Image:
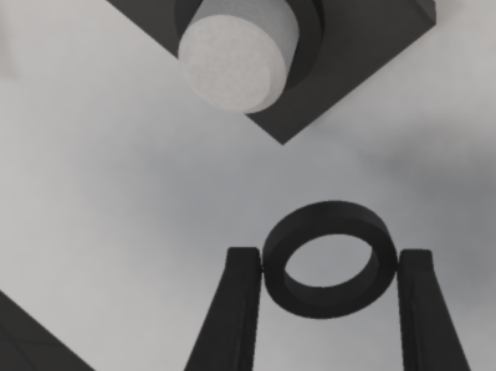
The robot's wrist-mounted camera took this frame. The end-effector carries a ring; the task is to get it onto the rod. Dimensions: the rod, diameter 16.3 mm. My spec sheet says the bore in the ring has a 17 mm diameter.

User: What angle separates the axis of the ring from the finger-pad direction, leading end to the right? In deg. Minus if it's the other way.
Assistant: -10
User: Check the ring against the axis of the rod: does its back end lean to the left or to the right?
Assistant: right
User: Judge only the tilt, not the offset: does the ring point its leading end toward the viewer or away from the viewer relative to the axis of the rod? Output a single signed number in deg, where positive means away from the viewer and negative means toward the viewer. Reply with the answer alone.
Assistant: 13
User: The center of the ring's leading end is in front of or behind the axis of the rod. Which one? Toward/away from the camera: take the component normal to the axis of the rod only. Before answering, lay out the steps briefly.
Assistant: Leading end at [327, 253], rod at [229, 75]
Gap along the axis ≈ 4.9 mm
Pushed straight on, it lands at [330, 234]
Its miss has a component of 125.4 px away from the viewer
Scale that way ≈ 4.44 px/mm
Offset = 125.4 / 4.44 = 28.2 mm
=> behind
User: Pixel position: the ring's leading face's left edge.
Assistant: [262, 246]
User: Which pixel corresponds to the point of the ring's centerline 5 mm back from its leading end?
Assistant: [331, 271]
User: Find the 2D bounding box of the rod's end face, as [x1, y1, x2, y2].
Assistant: [188, 35, 270, 110]
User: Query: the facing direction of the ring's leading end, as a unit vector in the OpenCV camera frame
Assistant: [-0.17, -0.63, 0.76]
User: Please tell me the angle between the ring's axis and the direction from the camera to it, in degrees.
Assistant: 41
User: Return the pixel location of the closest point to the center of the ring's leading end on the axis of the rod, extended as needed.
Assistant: [221, 93]
